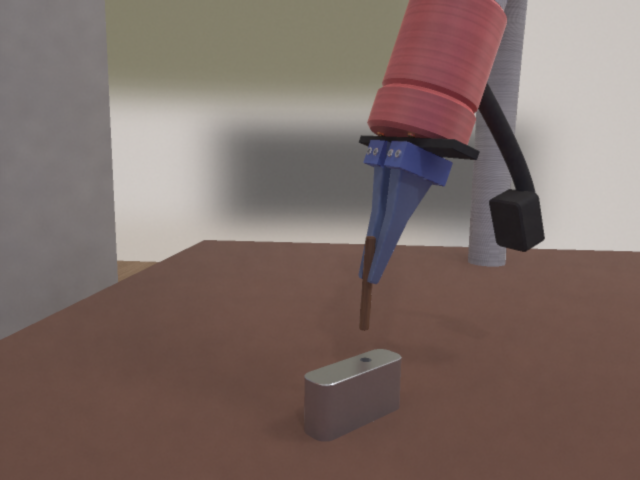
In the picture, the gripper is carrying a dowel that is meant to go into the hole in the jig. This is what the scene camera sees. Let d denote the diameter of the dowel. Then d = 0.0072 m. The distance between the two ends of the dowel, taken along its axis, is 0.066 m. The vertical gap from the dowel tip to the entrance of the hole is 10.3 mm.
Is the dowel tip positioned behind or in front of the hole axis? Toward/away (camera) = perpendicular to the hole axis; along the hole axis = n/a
Behind

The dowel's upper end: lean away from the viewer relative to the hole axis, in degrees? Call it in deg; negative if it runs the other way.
-1.9

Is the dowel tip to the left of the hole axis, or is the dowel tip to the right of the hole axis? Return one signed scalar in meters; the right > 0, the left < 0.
-0.002

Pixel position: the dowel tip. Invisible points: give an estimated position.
(363, 329)

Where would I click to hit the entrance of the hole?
(365, 359)

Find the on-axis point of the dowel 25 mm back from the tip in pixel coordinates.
(366, 294)

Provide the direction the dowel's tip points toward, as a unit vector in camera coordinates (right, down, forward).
[-0.06, 0.98, 0.19]

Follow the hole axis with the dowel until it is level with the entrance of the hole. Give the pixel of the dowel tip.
(363, 343)

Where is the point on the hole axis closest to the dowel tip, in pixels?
(366, 344)
